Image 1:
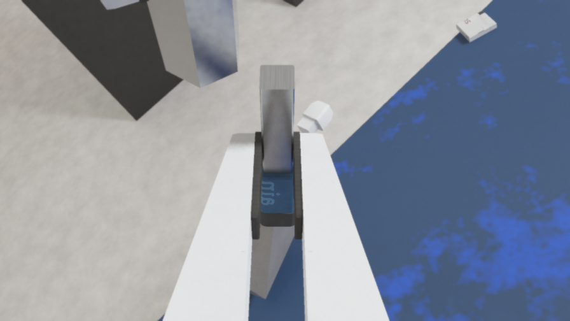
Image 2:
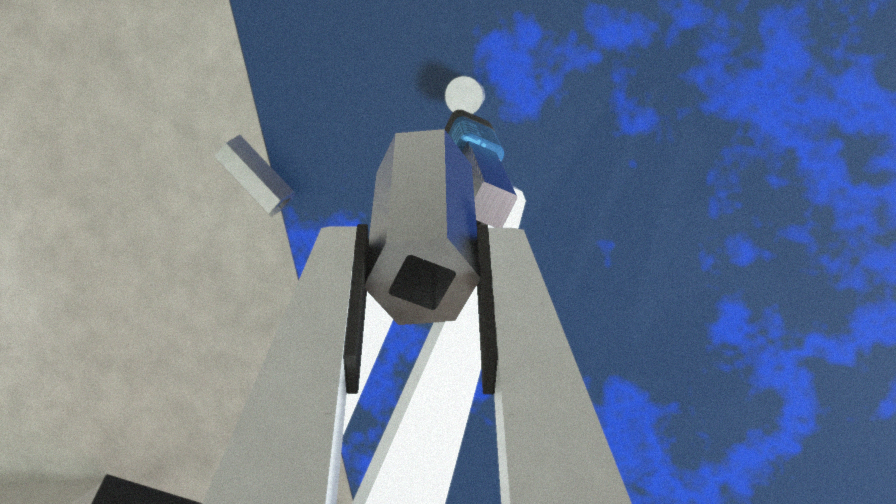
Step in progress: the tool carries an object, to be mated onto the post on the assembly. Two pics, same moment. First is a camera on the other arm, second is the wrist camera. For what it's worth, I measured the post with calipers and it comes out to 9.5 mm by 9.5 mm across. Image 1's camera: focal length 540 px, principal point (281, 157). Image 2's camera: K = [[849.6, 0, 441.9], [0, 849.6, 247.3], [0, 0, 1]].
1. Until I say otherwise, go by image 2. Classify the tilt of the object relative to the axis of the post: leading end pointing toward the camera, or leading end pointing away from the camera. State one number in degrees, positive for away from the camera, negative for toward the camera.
-10
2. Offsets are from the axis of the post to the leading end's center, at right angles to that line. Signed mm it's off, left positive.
13.0 mm
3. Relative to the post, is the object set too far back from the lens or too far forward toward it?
Too far forward toward the lens, 15.3 mm.
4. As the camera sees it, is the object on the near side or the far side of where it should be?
the near side
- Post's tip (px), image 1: (277, 76)
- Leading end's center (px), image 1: (203, 54)
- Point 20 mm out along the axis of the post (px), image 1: (276, 16)
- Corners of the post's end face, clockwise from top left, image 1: (260, 65), (294, 65), (294, 89), (259, 89)
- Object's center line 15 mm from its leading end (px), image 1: (197, 17)
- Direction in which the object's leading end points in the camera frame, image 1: [-0.03, 0.45, 0.90]
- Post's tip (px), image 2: (492, 206)
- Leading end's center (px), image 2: (424, 168)
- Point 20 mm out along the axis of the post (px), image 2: (503, 236)
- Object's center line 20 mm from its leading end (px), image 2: (423, 213)
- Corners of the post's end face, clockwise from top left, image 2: (483, 181), (518, 196), (501, 230), (466, 215)
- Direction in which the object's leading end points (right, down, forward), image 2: [-0.01, -0.55, 0.84]
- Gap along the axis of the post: 4.9 mm
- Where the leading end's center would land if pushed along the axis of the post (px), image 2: (423, 162)
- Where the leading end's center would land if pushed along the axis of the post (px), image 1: (205, 68)
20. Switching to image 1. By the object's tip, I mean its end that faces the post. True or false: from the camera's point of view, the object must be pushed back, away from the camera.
False
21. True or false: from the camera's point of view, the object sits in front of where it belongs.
False
